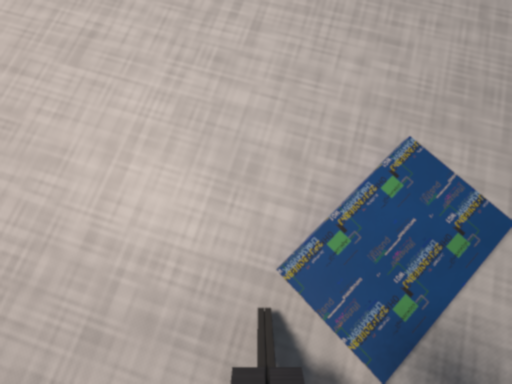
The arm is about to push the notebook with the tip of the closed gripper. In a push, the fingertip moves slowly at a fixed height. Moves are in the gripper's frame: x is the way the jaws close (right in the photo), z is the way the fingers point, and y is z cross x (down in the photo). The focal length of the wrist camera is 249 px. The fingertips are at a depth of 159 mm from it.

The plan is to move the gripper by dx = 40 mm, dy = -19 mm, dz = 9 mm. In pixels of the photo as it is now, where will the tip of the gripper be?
(324, 287)

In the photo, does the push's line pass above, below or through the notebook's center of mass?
Through it

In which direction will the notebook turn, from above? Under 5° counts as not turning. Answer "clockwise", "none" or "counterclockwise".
none
